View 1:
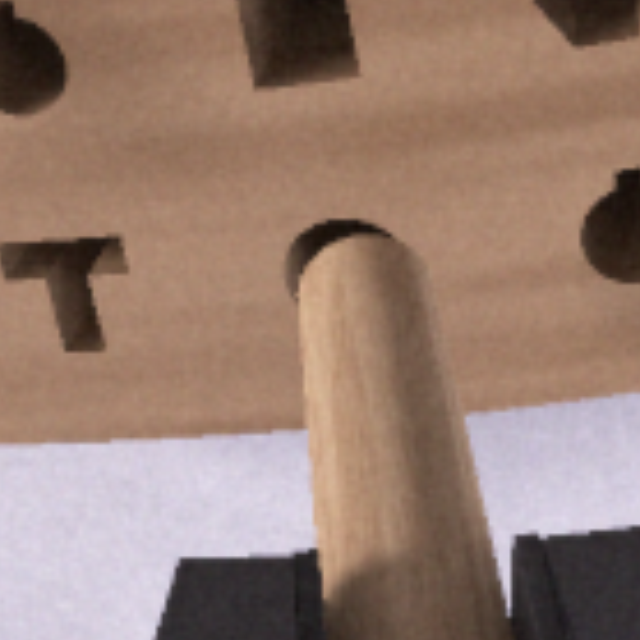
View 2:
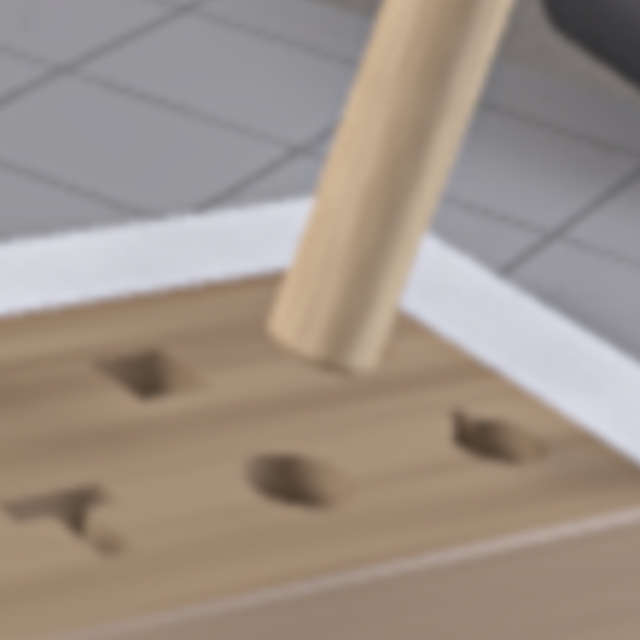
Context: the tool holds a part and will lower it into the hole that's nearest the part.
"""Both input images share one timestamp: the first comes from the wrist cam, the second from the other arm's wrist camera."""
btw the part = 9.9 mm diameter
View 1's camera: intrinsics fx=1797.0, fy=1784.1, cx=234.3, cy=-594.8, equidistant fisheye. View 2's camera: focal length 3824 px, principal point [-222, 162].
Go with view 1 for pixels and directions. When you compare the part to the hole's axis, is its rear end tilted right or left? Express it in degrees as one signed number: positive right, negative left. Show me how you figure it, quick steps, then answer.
Tip at [365, 286]
30 mm back along its center line: [398, 512]
If it were straight, that would be at [306, 512]
The difference has a component of 89.1 px right
At about 17.0 px/mm, that's 89.1 / 17.0 = 5.2 mm
Its rear end leans asin(5.2 / 30) = 10° that way, so its tip points left
So: 10

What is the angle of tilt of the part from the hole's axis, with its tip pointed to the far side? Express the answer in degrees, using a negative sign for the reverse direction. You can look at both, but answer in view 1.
2

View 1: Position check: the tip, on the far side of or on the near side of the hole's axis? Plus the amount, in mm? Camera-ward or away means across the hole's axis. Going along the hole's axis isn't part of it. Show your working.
View 1: tip at [365, 286], hole at [347, 273]
View 2: tip at [319, 354], hole at [297, 480]
Let g be the gap along the axis, d the offset away from view 1's camera, and s the offset to the right in view 1
s ≈ 1.6 mm
In view 1 it looks 0.6 mm out along the axis: 0.48 g + 0.88 d - 0.01 s = 0.6
In view 2 it looks 11.1 mm out along the axis: 0.9 g - 0.41 d + 0.16 s = 11.1
Solving: g = 9.9 mm, d = -4.7 mm
So: near side, 4.7 mm
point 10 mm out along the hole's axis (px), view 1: [330, 333]
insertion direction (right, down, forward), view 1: [0.18, -0.01, 0.98]
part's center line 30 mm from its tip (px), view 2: [434, 37]
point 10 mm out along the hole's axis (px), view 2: [318, 377]
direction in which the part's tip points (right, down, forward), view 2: [-0.28, 0.91, 0.31]
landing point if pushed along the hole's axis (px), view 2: [299, 455]
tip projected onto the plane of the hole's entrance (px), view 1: [379, 228]
